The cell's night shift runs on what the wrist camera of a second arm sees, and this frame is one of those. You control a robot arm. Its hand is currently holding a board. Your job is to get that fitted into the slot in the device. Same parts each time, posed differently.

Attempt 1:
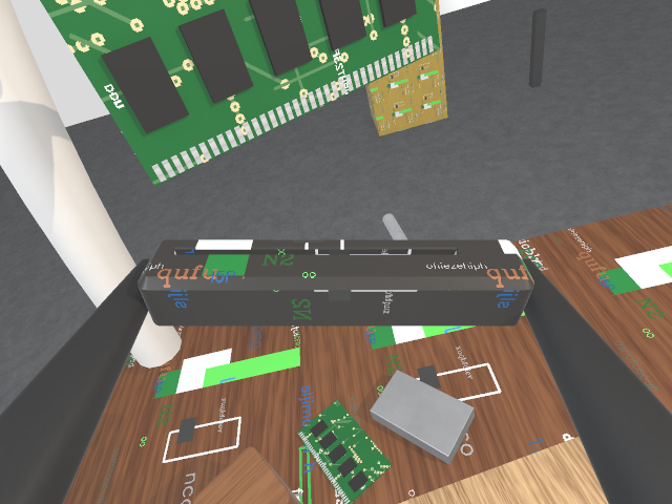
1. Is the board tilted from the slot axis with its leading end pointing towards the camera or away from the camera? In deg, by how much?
3° towards
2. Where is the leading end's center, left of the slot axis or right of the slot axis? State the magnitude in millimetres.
0.5 mm right
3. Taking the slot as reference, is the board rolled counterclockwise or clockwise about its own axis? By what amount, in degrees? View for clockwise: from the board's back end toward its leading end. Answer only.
31° counterclockwise
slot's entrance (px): [315, 251]
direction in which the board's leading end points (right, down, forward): [0.27, 0.76, 0.60]
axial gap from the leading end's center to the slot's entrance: 35.2 mm

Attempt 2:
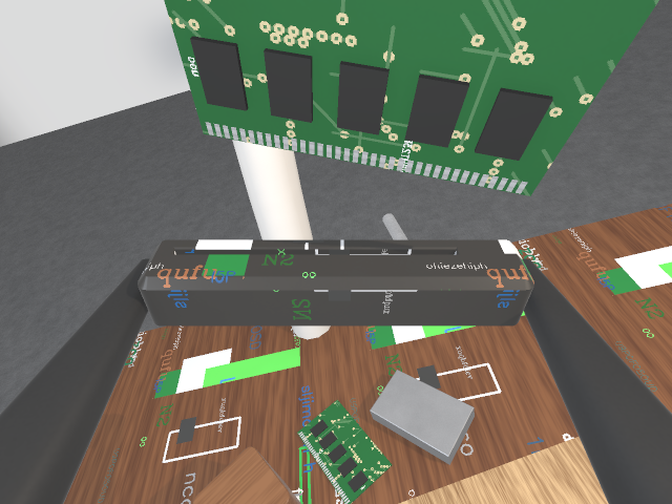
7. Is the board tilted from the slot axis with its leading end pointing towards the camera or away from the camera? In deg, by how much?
17° away
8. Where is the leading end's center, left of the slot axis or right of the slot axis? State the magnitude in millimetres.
11.3 mm right
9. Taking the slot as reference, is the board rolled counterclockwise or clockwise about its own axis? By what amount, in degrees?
13° clockwise
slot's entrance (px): [315, 251]
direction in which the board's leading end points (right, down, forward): [-0.04, 0.55, 0.84]
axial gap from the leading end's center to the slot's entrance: 26.1 mm

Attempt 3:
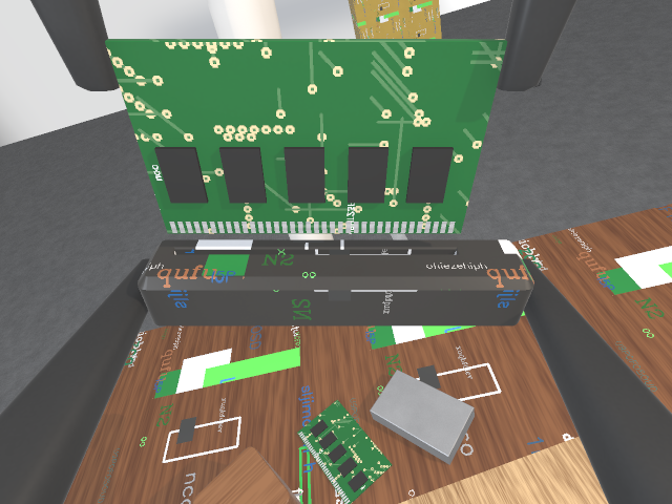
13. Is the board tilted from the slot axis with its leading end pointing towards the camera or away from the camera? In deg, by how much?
0°
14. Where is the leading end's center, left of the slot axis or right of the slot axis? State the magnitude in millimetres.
0.0 mm
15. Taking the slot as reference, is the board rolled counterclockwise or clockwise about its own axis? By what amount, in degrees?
0°
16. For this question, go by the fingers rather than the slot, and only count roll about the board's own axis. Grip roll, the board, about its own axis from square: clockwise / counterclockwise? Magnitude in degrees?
0°
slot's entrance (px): [315, 251]
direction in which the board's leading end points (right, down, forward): [0.00, 0.77, 0.64]
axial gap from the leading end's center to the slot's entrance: 6.2 mm
